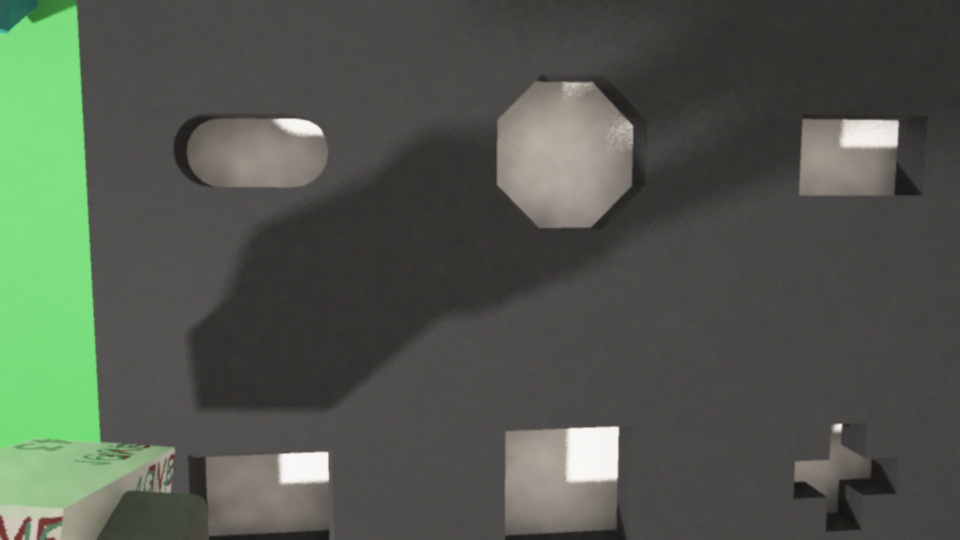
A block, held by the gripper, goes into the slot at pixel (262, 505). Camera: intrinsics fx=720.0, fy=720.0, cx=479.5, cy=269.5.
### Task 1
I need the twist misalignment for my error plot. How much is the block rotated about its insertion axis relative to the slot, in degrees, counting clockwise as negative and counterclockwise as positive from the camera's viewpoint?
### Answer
-6°
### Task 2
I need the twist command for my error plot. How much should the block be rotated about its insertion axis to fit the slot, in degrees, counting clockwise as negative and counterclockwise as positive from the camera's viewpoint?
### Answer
6°
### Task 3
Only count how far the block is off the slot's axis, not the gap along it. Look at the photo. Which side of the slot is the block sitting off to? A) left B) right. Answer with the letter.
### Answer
A
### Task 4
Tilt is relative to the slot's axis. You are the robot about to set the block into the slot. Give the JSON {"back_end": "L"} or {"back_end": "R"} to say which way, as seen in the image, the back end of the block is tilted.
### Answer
{"back_end": "L"}
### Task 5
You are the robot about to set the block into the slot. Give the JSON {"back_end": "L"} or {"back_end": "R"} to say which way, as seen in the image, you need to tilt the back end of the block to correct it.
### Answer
{"back_end": "R"}
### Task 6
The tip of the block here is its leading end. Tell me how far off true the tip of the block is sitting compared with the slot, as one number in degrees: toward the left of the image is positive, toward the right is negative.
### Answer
-2°
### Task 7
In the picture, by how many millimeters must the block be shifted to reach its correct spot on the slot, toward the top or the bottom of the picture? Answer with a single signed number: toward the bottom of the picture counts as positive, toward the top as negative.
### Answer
+7.7 mm
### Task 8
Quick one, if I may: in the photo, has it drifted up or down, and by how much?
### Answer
Up, 7.7 mm
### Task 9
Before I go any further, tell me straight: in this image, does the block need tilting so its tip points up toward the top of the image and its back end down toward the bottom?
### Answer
Yes
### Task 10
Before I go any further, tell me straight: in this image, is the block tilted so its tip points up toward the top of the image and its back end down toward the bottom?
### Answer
No
